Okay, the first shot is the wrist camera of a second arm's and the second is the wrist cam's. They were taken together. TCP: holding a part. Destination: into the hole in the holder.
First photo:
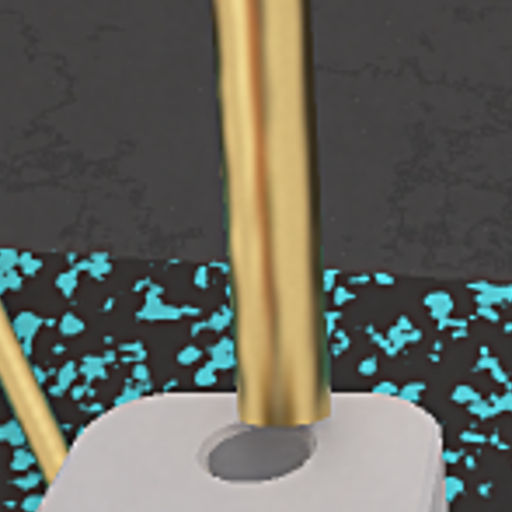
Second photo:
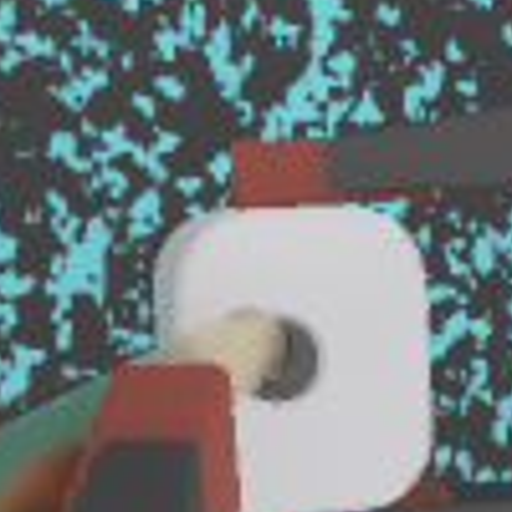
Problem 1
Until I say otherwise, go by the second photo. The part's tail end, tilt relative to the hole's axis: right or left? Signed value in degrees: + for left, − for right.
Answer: 18
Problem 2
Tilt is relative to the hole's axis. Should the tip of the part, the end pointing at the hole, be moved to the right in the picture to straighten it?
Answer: No
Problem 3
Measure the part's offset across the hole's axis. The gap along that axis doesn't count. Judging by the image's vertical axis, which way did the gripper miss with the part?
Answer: Up
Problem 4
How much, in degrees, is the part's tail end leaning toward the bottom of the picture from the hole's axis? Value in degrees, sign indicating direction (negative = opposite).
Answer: 1
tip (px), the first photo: (284, 415)
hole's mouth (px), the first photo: (257, 449)
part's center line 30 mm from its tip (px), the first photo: (265, 72)
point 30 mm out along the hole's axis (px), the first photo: (204, 128)
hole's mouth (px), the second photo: (278, 361)
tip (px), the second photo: (248, 346)
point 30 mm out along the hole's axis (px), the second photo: (339, 388)
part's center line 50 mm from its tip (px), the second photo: (162, 401)
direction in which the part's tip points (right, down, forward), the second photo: [0.00, -0.05, 1.00]
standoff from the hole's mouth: 1.5 mm
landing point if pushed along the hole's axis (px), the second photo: (245, 345)
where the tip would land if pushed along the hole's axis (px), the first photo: (286, 428)
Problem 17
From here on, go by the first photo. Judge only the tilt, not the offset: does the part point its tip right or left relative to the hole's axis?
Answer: left
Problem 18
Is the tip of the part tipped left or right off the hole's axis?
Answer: left
